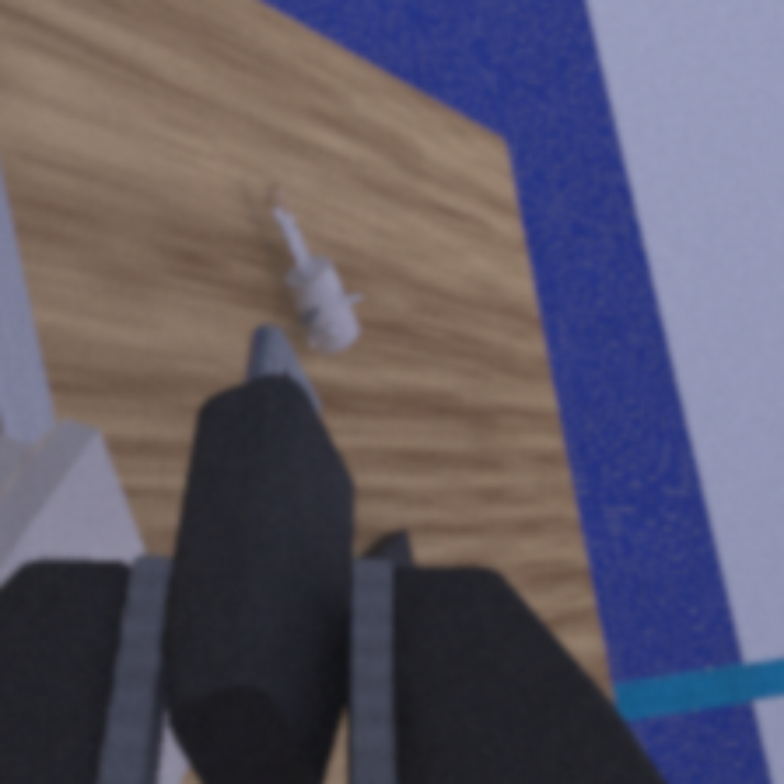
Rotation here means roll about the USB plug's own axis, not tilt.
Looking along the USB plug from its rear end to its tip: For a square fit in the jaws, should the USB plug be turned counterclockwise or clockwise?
Clockwise

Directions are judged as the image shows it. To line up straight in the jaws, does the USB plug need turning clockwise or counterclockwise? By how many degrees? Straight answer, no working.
Clockwise, 26 deg

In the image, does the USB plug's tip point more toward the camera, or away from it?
Away
